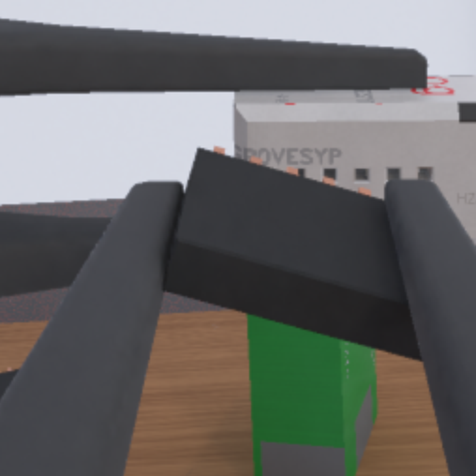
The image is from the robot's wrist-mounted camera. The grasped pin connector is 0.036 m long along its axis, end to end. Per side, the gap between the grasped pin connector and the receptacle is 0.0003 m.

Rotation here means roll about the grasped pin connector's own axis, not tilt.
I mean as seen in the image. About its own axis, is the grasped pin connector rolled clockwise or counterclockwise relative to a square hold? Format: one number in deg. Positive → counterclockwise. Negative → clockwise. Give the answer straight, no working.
-17
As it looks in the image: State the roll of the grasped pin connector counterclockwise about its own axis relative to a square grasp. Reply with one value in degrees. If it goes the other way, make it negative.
-17
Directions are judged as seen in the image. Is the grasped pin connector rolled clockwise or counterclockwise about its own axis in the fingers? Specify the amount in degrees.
17° clockwise
